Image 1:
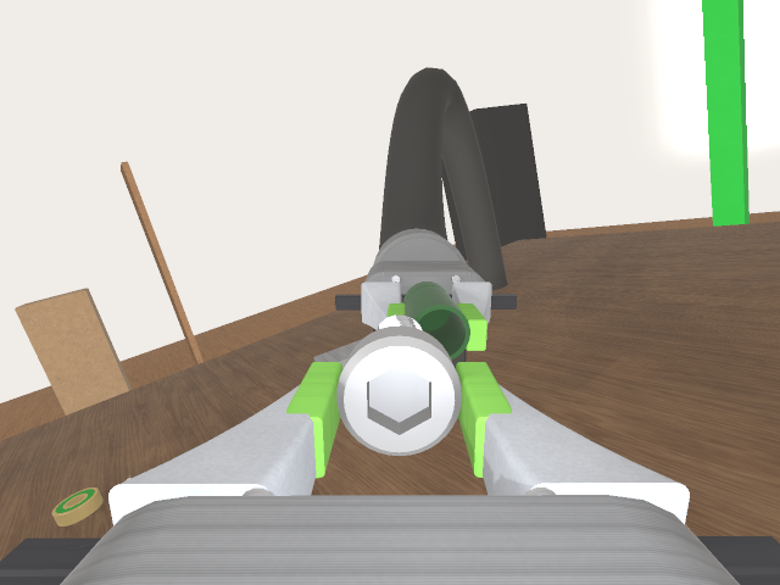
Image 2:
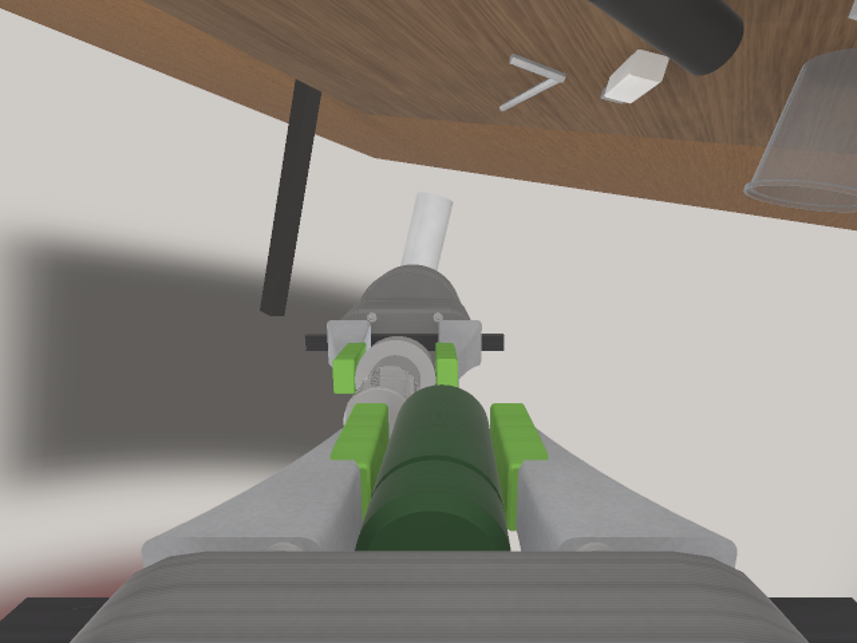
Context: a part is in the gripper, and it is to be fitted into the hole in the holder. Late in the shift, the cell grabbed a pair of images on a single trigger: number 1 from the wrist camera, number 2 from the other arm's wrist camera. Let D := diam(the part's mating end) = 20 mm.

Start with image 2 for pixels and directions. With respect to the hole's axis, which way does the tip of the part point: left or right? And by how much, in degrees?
1.4 degrees right
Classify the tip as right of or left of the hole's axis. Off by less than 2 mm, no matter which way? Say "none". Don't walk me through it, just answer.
left
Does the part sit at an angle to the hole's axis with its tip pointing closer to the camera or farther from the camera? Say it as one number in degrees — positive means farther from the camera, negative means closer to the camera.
-6.4
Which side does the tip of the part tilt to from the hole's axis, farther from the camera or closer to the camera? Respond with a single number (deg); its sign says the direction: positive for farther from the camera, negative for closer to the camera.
-6.4
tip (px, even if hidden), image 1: (399, 338)
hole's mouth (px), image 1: (440, 334)
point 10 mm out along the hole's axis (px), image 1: (444, 342)
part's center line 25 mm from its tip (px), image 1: (399, 354)
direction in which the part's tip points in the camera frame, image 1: [0.00, -0.14, 0.99]
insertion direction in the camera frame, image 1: [-0.05, -0.24, 0.97]
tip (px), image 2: (379, 423)
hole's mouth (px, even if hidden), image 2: (442, 429)
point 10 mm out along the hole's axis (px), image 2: (443, 414)
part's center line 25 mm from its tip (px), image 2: (388, 398)
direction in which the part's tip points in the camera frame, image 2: [0.01, 0.11, -0.99]
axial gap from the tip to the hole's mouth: 0.0011 m
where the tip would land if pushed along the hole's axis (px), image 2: (378, 424)
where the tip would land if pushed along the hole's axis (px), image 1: (399, 337)
